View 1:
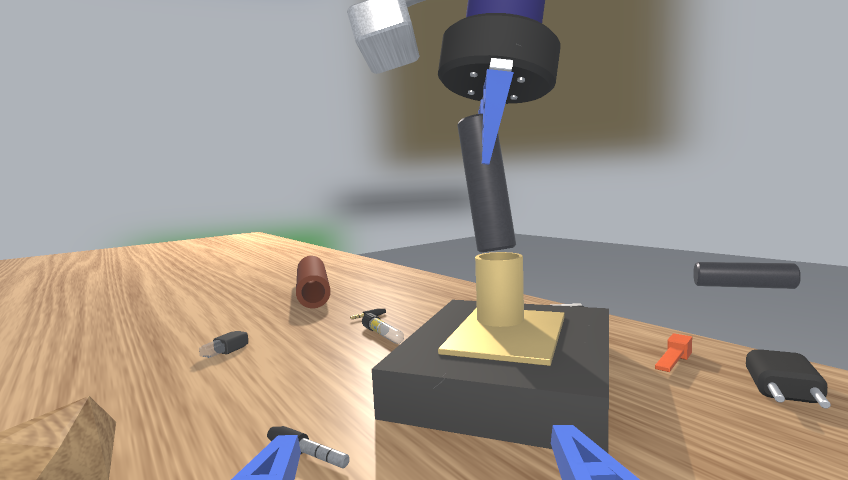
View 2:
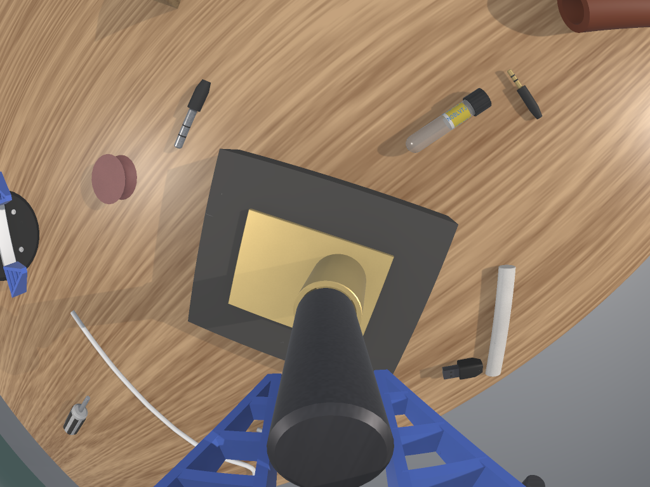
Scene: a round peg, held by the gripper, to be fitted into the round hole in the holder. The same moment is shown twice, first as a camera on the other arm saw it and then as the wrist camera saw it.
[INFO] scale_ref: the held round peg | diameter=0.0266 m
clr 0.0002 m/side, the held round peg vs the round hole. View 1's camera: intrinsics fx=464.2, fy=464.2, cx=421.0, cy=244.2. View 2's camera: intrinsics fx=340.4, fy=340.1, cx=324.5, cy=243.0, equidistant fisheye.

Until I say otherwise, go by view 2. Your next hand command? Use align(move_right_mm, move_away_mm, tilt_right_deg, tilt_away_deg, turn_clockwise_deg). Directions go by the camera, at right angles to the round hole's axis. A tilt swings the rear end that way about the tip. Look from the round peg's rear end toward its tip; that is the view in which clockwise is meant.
align(0.4, 1.0, -7, 9, 0)
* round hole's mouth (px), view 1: (498, 256)
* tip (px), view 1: (497, 250)
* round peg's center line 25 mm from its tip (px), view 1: (491, 213)
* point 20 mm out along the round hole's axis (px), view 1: (498, 226)
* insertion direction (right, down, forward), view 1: [0.05, 0.99, 0.15]
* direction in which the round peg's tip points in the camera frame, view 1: [0.15, 0.99, -0.03]
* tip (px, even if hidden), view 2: (325, 315)
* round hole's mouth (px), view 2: (327, 313)
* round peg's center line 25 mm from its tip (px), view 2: (326, 337)
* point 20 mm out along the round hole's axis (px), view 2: (319, 334)
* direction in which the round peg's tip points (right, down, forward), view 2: [-0.01, -0.12, 0.99]
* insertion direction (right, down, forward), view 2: [0.15, -0.24, 0.96]
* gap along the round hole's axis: 4.2 mm
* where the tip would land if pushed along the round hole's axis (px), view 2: (327, 311)
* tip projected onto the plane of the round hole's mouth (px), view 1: (497, 256)
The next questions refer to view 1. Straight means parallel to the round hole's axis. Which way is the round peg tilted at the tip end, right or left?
Right
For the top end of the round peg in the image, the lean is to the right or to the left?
left
